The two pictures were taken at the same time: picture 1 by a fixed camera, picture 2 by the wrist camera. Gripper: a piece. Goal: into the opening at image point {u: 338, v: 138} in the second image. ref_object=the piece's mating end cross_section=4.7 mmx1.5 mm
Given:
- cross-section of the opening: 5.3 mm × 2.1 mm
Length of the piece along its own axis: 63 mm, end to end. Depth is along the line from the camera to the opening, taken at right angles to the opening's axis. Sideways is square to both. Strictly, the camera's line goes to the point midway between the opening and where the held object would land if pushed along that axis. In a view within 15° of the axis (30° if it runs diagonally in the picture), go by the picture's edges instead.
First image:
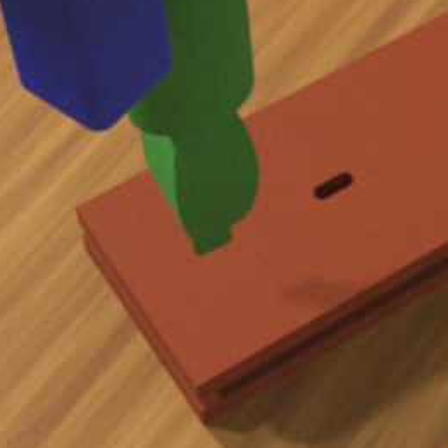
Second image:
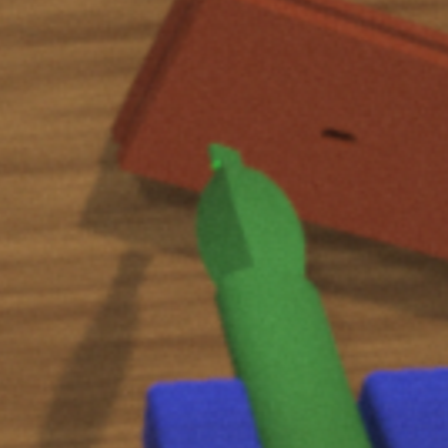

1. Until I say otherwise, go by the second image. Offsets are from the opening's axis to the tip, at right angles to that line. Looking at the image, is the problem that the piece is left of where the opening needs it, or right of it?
It's left of it.
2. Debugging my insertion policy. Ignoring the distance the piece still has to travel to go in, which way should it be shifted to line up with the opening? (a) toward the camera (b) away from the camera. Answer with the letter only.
b
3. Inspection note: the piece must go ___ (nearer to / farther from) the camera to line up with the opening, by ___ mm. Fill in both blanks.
Farther from, 10 mm
